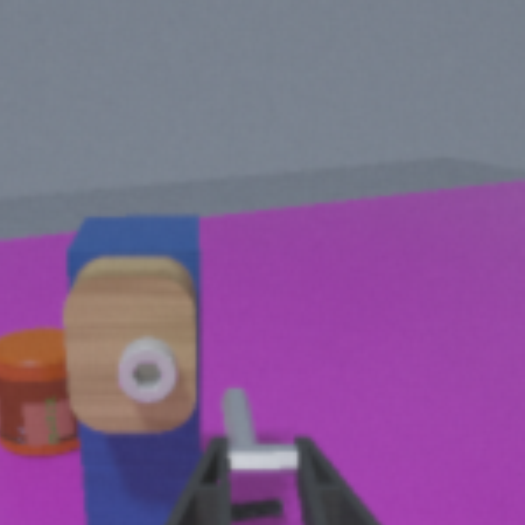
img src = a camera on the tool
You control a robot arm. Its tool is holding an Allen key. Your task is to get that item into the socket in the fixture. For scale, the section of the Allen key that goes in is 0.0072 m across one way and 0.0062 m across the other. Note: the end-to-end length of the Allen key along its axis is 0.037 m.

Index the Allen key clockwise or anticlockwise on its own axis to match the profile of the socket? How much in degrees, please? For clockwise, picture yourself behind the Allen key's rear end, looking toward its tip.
Can't tell exactly from this view: somewhere between 7° clockwise and 27° anticlockwise. A closer look or another angle would help.
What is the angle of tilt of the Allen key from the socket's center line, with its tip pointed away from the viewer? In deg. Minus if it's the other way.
-2
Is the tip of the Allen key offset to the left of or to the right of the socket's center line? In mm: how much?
24 mm right
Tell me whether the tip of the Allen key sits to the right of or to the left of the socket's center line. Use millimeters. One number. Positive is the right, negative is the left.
24
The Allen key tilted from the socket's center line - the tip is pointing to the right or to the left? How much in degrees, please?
2° left
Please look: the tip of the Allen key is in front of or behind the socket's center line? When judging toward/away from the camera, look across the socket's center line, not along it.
behind
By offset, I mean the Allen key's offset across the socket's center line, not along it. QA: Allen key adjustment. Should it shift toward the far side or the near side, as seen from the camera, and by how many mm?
Near side, 4 mm
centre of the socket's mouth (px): (147, 376)
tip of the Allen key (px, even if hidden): (234, 397)
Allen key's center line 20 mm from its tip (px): (240, 433)
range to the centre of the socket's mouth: 22.6 cm
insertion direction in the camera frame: [-0.02, -0.40, 0.92]
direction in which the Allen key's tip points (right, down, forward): [-0.05, -0.43, 0.90]
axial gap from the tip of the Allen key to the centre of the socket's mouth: 4 mm
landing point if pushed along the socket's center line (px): (234, 391)
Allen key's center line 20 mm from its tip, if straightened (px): (238, 430)
